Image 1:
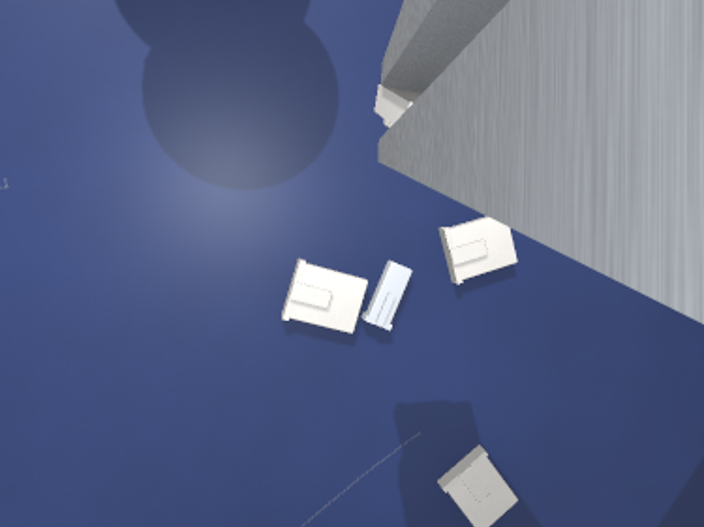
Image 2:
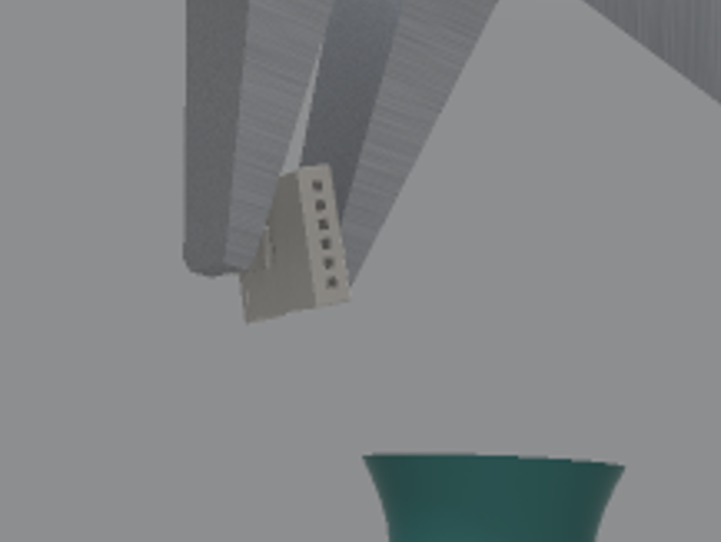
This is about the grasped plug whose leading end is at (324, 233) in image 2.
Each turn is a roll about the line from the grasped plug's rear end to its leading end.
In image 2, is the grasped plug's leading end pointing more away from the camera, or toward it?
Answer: Toward

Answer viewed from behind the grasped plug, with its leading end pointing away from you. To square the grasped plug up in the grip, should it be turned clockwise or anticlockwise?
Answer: Anticlockwise

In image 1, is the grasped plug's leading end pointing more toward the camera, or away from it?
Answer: Away

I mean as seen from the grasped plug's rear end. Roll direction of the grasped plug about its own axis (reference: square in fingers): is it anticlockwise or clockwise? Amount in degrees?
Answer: 24° clockwise
